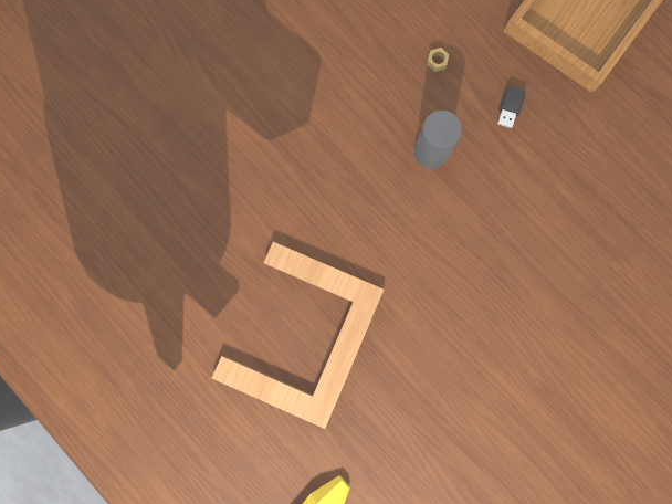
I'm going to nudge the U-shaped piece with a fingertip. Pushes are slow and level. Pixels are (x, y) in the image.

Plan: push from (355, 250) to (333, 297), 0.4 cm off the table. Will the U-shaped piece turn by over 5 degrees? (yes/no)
no
